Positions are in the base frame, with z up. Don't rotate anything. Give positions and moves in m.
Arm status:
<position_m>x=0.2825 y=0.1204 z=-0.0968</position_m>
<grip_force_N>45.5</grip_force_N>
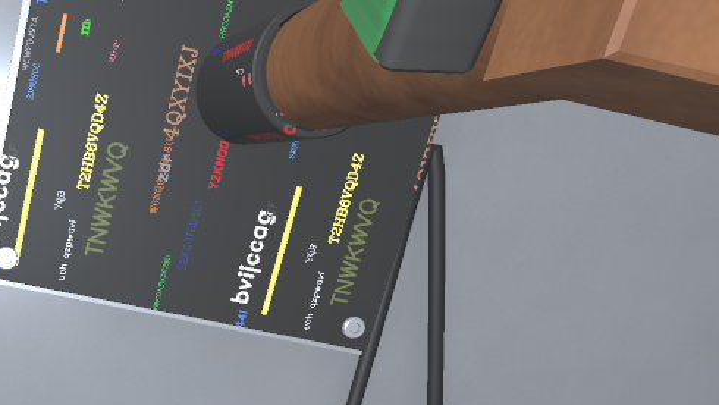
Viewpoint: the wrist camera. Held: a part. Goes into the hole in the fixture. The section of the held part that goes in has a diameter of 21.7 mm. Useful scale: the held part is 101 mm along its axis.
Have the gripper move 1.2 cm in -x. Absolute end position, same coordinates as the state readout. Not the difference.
x=0.2705 y=0.1204 z=-0.0968
